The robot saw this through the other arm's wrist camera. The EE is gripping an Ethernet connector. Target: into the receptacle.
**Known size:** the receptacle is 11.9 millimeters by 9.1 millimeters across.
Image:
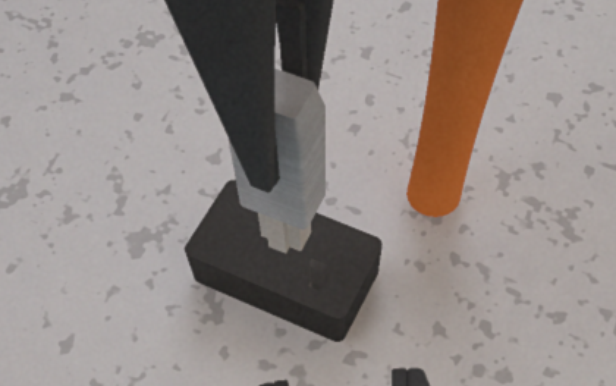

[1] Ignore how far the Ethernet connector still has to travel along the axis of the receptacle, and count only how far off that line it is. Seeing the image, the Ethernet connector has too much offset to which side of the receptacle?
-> The left
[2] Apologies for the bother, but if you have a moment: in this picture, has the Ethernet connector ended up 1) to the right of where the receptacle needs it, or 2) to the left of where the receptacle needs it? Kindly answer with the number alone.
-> 2
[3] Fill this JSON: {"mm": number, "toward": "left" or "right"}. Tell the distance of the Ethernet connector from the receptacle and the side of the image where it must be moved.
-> {"mm": 10, "toward": "right"}
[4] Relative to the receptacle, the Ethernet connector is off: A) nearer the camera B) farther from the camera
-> A
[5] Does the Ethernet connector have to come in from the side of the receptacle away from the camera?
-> No
